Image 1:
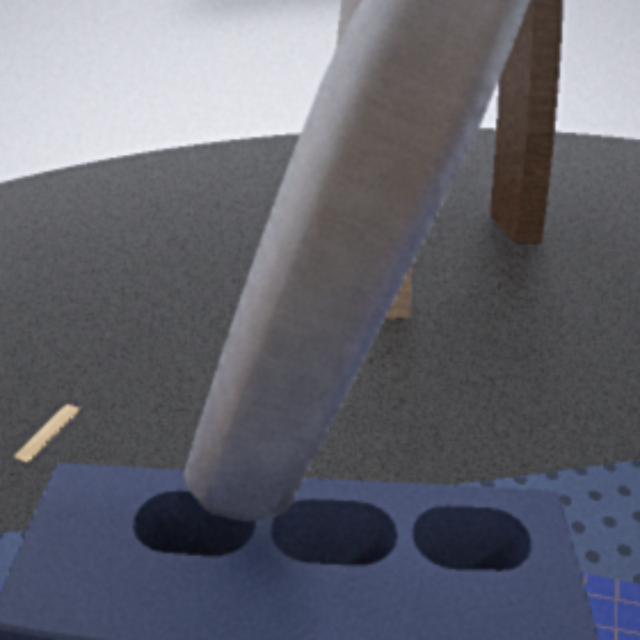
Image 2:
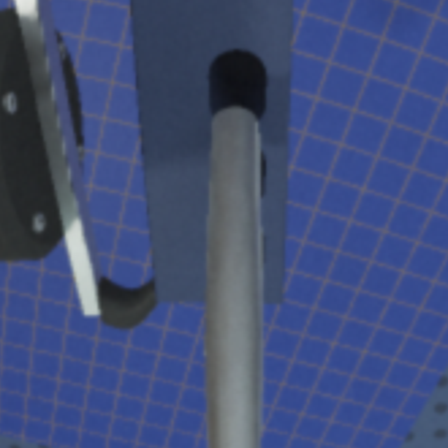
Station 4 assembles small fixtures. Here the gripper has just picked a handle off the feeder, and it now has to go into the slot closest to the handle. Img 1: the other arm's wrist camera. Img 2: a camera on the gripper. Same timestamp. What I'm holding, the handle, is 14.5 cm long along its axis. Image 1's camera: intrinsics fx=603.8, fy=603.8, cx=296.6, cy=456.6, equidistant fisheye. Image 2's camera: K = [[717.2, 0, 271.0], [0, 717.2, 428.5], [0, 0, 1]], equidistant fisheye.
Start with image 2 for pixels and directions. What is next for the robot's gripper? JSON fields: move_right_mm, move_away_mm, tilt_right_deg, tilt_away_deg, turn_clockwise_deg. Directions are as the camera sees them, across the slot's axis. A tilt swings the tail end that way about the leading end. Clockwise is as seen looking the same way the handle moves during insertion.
{"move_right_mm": -0.9, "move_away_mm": -6.2, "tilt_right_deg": -5, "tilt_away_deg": -18, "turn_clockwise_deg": 5}

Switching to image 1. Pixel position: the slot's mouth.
(193, 522)

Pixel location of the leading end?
(231, 503)

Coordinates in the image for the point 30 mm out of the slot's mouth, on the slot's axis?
(168, 361)

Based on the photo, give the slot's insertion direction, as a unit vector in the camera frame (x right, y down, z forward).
[-0.01, 0.73, 0.69]

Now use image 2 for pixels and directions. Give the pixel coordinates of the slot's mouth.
(237, 89)

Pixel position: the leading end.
(236, 123)

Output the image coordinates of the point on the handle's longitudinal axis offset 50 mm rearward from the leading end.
(234, 308)

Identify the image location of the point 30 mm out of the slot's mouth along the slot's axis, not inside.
(228, 143)

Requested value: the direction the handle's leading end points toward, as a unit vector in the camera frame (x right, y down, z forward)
[-0.02, -0.91, 0.41]

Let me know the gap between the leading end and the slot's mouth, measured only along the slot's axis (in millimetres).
4.9 mm

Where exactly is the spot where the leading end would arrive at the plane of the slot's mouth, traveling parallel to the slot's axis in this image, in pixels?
(237, 115)

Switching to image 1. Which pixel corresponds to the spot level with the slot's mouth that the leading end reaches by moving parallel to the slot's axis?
(233, 524)
